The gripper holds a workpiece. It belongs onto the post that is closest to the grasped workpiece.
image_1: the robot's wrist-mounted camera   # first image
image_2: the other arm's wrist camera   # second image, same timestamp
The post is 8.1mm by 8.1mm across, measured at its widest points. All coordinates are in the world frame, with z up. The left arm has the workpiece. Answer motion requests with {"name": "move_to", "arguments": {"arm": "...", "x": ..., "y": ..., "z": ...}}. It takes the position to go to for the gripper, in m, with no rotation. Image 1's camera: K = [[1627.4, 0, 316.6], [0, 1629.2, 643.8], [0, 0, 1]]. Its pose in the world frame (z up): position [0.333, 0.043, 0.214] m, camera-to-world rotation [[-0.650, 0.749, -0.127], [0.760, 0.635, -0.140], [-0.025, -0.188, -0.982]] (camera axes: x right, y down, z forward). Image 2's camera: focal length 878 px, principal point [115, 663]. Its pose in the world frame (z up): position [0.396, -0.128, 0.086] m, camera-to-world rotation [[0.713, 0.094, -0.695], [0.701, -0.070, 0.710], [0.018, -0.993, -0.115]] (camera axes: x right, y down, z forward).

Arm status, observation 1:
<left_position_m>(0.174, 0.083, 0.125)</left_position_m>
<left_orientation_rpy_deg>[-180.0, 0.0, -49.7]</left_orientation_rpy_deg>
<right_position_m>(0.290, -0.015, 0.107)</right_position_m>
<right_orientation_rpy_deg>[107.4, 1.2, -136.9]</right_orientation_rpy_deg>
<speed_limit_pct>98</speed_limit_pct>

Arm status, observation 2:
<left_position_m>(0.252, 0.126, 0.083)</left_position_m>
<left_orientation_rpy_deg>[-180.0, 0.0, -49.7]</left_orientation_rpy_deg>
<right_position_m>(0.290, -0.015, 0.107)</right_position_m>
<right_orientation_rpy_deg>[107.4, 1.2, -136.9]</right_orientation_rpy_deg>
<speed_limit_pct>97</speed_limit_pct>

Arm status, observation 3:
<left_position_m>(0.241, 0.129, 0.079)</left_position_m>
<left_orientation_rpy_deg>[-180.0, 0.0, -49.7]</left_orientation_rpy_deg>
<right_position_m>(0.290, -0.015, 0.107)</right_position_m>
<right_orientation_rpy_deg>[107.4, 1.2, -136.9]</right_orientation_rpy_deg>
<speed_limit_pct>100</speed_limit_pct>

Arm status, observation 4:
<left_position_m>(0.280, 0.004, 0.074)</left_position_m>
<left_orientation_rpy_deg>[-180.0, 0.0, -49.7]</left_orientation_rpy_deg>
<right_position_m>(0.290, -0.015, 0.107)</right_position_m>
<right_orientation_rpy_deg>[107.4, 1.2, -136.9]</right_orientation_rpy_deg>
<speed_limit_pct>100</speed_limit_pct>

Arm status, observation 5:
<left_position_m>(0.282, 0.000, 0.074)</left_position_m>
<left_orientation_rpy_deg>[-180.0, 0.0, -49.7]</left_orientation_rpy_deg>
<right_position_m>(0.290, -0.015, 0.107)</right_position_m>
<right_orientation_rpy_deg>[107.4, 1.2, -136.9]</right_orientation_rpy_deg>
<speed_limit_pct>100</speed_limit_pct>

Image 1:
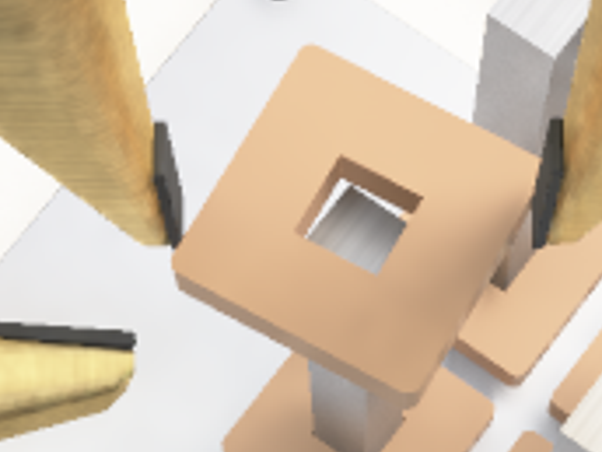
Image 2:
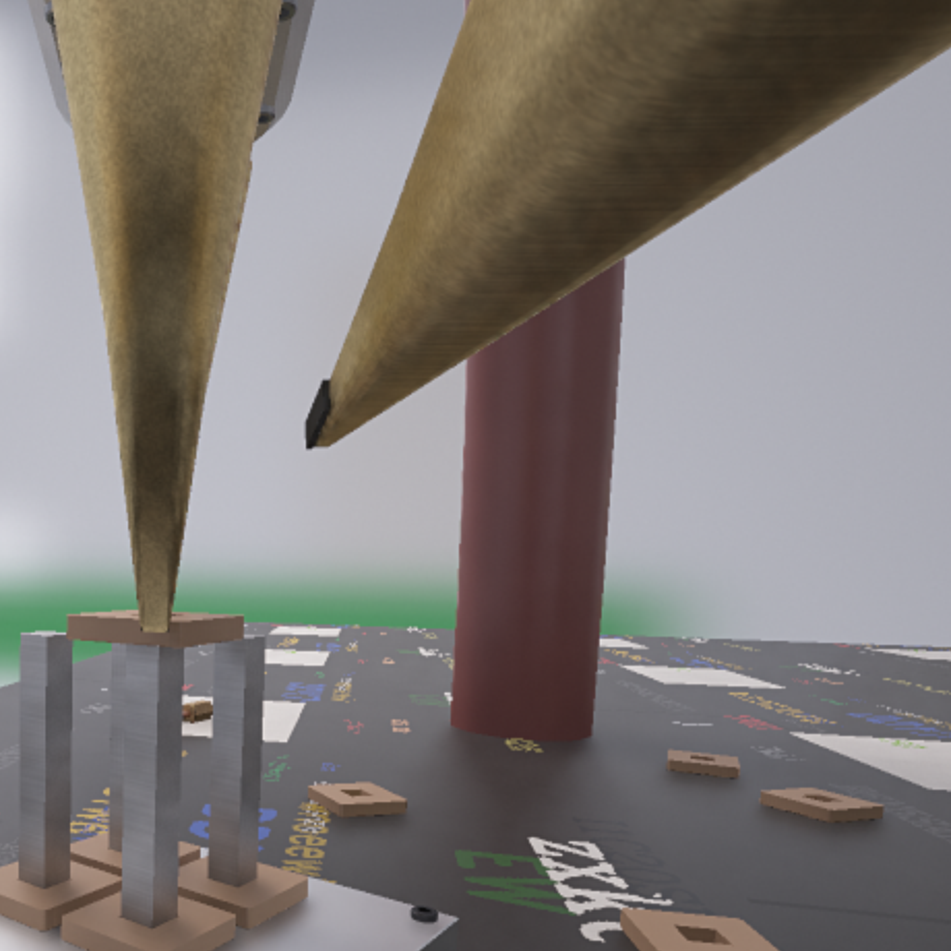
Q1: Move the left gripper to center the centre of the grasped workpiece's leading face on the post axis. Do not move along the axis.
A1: {"name": "move_to", "arguments": {"arm": "left", "x": 0.282, "y": 0.000, "z": 0.074}}
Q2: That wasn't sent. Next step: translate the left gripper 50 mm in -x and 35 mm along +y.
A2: {"name": "move_to", "arguments": {"arm": "left", "x": 0.232, "y": 0.035, "z": 0.074}}
